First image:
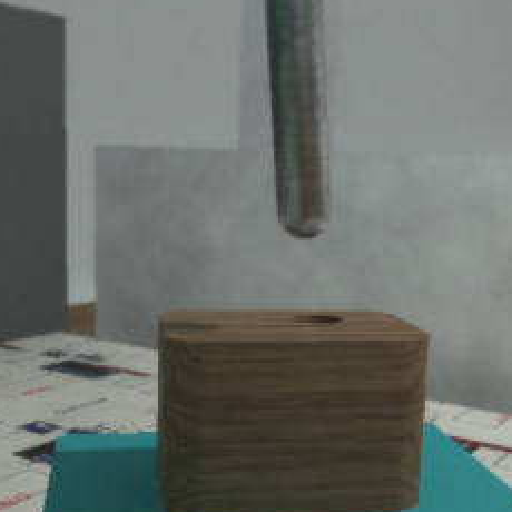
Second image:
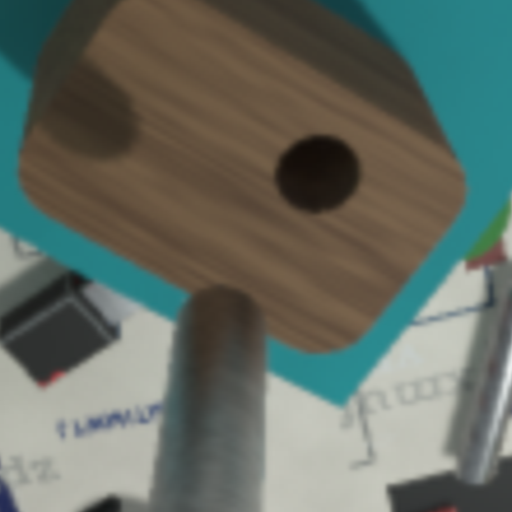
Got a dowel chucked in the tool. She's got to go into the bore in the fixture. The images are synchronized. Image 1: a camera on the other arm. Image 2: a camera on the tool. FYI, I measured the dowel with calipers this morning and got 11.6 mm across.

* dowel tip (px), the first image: x=306, y=238
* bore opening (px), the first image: x=317, y=319
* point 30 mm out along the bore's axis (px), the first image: x=322, y=190
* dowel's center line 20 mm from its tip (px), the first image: x=301, y=143
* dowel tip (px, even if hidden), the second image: x=222, y=309
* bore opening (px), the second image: x=318, y=174
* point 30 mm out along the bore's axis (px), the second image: x=347, y=281
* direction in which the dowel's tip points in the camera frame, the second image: [0.03, -0.25, 0.97]
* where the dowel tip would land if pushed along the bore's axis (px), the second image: x=214, y=235
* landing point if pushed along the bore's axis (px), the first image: x=302, y=331
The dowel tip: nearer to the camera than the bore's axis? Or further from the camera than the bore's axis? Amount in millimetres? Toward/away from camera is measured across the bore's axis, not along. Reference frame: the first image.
16.7 mm nearer
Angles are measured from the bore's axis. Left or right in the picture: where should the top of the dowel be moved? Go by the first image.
Right
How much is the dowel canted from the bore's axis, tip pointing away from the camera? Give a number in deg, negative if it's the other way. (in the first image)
3
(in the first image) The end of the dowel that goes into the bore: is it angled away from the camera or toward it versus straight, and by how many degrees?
Away from the camera, 3°
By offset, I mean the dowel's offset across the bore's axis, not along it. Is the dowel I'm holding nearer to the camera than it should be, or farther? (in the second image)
It's farther than it should be.
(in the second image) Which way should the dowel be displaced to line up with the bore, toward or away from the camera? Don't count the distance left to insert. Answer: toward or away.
toward
